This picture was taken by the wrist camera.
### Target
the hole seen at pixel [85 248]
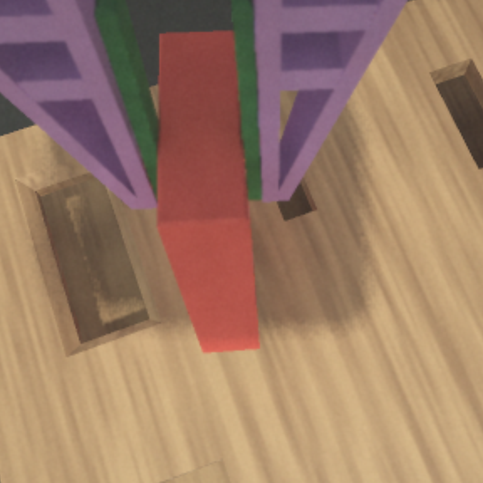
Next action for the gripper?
Tilt the held object's upper end 2° left and 10° toward the bottom of the picture, pivoting on its lower end. Roll it 15° counterclockwise, as seen from its upper end. Shift the held object 22.6 mm left and 5.6 mm toward the top of the picture. Then push it straight in.
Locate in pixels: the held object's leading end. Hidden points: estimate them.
(227, 275)
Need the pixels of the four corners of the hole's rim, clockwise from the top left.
(29, 184), (95, 162), (146, 315), (75, 341)
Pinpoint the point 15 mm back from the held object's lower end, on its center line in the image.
(216, 209)
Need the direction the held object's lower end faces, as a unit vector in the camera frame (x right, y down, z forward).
[-0.03, 0.38, 0.92]
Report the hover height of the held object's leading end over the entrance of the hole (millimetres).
2.4 mm
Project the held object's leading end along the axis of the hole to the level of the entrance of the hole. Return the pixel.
(230, 281)
